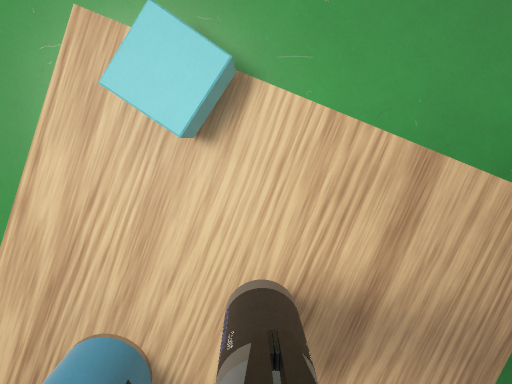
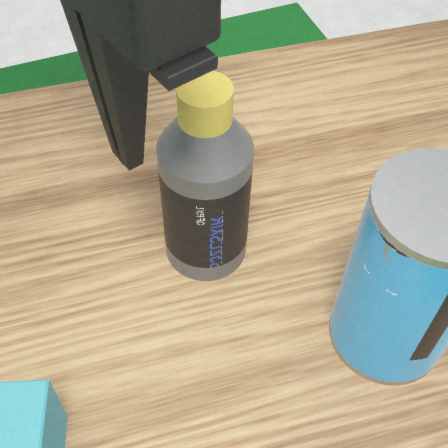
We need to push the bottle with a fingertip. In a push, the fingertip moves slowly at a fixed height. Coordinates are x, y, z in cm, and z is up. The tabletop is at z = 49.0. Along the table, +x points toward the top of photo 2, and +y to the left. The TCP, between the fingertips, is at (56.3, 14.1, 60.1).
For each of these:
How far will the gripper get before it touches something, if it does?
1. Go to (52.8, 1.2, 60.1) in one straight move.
About 10.7 cm
